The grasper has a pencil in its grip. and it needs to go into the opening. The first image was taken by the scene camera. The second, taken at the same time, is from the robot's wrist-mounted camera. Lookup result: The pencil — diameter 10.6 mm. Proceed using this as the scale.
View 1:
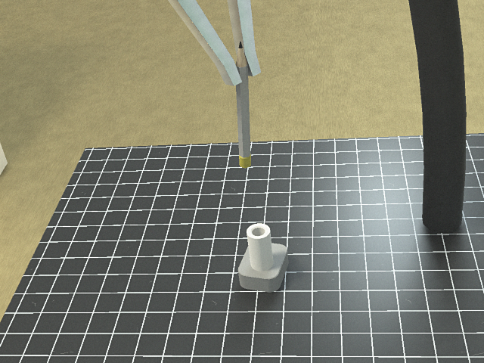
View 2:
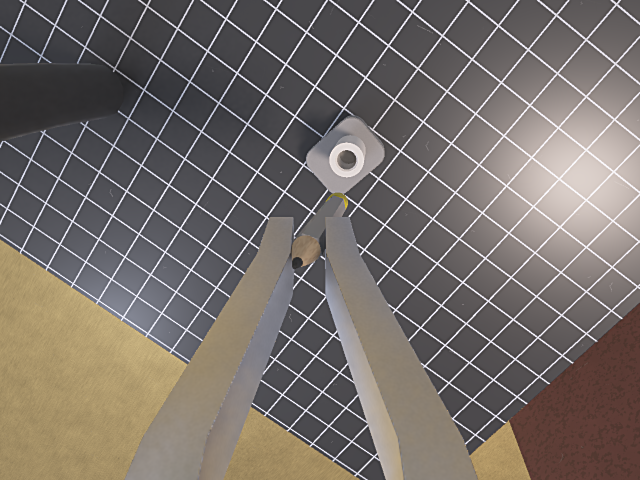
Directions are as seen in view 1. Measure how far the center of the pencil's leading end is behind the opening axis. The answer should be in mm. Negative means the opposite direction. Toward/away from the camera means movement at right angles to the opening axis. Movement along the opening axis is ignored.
9.0
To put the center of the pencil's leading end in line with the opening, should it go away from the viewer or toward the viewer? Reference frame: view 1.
toward
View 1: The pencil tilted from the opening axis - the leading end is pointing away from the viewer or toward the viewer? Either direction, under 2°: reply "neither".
away
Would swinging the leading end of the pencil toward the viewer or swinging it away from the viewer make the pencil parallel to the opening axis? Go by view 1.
toward
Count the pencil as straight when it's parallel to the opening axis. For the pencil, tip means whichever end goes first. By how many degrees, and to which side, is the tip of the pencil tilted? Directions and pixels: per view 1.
4° to the left
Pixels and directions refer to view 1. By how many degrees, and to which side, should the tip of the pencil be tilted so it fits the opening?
4° to the right
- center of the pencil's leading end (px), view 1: (245, 165)
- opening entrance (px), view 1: (258, 231)
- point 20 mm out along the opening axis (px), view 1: (256, 214)
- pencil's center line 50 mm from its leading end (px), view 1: (243, 119)
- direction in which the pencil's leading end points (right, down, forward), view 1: [0.03, 0.76, 0.65]
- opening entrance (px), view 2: (346, 160)
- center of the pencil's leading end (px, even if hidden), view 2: (337, 202)
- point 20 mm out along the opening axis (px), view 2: (344, 165)
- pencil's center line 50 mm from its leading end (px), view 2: (326, 219)
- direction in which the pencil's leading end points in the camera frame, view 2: [0.13, -0.22, 0.97]
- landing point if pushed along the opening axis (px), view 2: (346, 175)
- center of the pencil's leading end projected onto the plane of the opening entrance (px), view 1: (252, 225)
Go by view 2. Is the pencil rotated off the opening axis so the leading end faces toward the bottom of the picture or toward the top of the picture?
down
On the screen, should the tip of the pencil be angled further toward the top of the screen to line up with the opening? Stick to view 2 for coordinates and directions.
Yes
